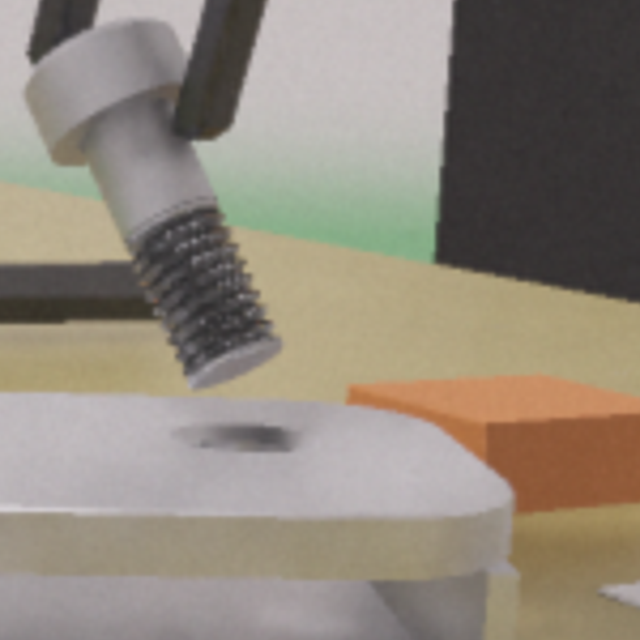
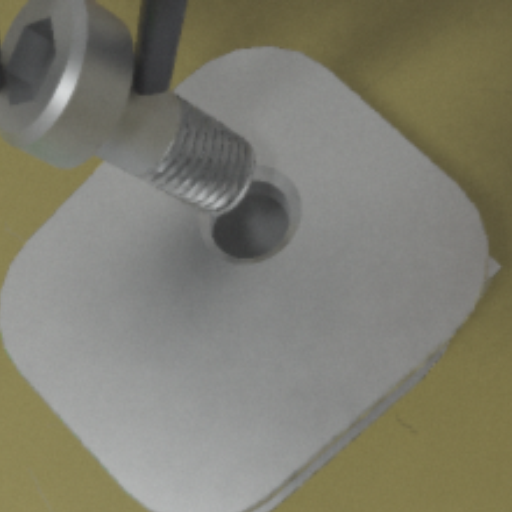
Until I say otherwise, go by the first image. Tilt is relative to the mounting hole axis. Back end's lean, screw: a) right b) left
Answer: b

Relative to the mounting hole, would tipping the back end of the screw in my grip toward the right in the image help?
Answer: Yes

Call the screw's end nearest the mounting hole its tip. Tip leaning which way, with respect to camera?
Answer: Toward the camera.

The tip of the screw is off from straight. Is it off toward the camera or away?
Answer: toward

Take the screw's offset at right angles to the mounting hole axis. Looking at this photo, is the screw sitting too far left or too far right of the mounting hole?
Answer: It's sitting too far left.

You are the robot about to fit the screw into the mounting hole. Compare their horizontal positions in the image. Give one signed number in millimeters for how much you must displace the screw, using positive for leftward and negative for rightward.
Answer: -1.2 mm

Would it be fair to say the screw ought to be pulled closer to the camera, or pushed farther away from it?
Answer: pulled
